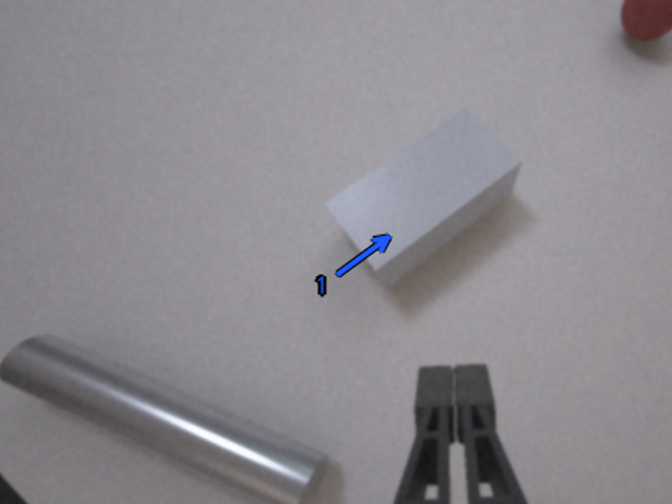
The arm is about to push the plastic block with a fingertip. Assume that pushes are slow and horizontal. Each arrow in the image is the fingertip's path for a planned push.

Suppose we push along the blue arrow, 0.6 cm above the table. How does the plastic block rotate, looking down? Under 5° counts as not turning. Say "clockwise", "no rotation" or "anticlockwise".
no rotation
